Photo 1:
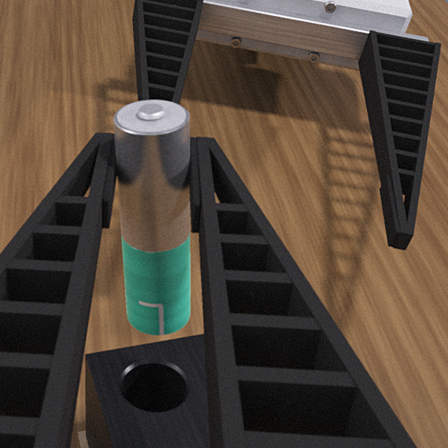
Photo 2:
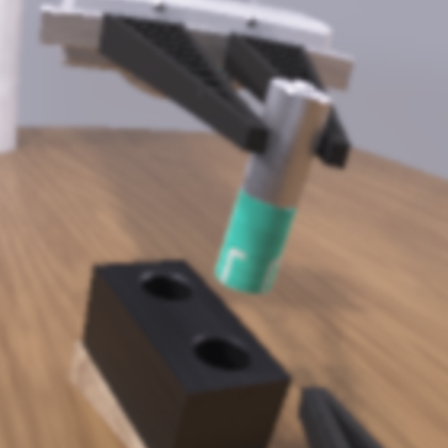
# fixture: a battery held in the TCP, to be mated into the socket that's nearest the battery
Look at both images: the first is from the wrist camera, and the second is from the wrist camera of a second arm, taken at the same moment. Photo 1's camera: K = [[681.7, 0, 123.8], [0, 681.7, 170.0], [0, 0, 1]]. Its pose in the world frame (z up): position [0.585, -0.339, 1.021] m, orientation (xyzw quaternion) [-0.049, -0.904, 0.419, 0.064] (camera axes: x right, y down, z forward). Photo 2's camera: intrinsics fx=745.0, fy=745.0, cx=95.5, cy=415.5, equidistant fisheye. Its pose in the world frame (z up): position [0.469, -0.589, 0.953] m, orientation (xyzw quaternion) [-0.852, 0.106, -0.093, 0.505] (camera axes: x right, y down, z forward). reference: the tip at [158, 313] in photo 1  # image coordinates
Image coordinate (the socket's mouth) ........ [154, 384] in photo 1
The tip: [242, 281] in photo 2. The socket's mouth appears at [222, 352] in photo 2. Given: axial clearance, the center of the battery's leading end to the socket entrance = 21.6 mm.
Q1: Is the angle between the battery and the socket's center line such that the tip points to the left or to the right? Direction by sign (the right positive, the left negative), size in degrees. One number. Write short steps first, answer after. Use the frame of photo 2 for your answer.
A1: Tip at [242, 281]
50 mm back along its center line: [302, 89]
If it were straight, that would be at [291, 89]
The difference has a component of 10.4 px to the right
At about 4.51 px/mm, that's 10.4 / 4.51 = 2.3 mm
Its rear end leans asin(2.3 / 50) = 3° that way, so its tip points to the left
Answer: -3
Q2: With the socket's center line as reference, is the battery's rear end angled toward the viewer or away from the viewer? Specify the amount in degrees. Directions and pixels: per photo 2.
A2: Away, 5°
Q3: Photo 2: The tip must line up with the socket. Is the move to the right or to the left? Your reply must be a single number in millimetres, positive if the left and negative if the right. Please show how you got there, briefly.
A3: Tip at [242, 281], socket at [222, 352]
Gap along the axis ≈ 21.6 mm
Pushed straight in, it lands at [223, 352]
Its miss has a component of 0.3 px to the right
Scale that way ≈ 3.79 px/mm
Offset = 0.3 / 3.79 = 0.1 mm
Answer: 0.1
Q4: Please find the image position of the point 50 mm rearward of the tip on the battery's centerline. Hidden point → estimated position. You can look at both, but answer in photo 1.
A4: [151, 115]
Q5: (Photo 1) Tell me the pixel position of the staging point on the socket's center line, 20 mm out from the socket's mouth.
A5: [158, 319]
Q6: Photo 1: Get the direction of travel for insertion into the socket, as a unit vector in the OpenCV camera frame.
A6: [-0.02, 0.88, 0.47]
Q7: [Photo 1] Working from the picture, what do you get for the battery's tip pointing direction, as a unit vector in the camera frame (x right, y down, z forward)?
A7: [0.05, 0.85, 0.52]
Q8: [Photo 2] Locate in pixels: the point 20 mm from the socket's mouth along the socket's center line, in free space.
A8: [240, 287]
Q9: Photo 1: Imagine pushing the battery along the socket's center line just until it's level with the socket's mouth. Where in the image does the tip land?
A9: [154, 384]
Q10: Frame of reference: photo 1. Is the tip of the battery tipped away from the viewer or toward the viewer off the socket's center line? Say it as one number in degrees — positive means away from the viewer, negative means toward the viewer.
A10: 4
